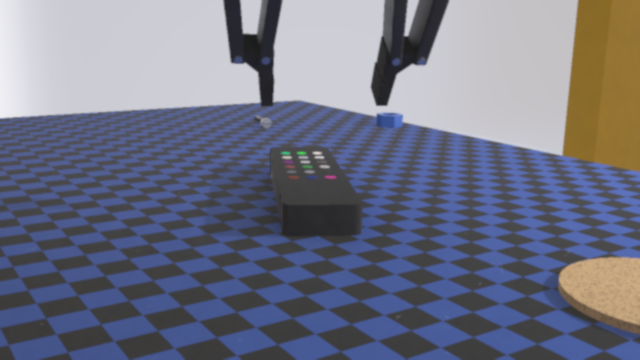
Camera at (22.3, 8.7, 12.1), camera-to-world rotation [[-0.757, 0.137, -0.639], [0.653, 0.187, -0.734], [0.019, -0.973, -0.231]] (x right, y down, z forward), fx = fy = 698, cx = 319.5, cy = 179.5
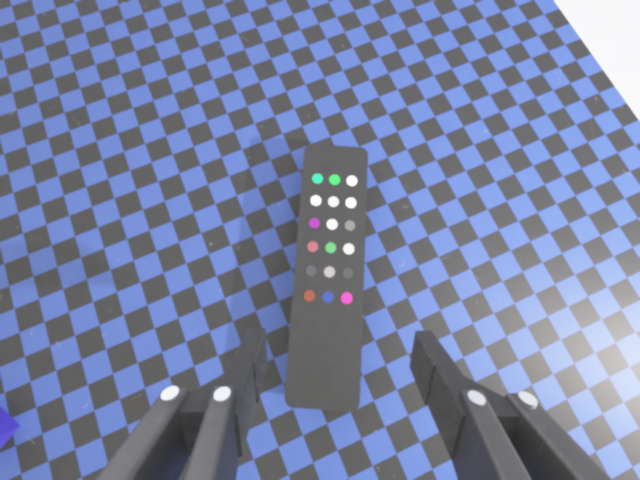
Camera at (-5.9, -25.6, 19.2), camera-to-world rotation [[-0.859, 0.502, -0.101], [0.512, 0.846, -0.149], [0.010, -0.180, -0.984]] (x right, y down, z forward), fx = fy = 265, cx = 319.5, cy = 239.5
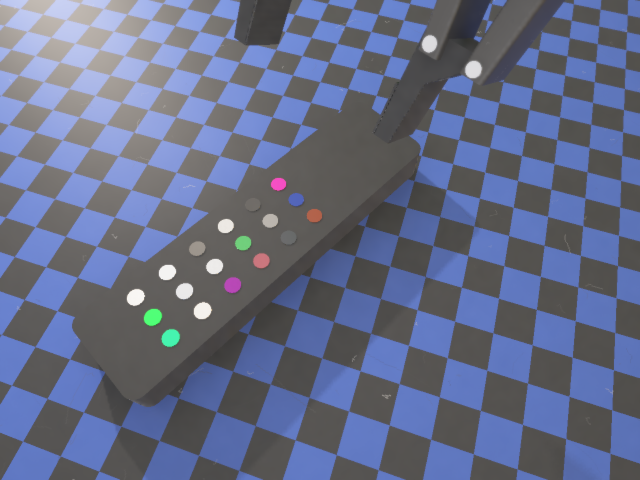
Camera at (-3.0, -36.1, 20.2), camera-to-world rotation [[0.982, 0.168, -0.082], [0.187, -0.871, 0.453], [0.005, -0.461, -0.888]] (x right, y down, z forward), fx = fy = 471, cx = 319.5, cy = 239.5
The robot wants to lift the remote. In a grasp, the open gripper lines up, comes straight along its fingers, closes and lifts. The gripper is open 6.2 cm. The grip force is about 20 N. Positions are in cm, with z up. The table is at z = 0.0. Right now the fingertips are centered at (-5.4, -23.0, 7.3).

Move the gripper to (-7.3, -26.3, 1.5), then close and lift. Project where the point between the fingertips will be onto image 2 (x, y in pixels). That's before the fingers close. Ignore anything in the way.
(330, 269)

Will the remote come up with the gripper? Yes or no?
Yes
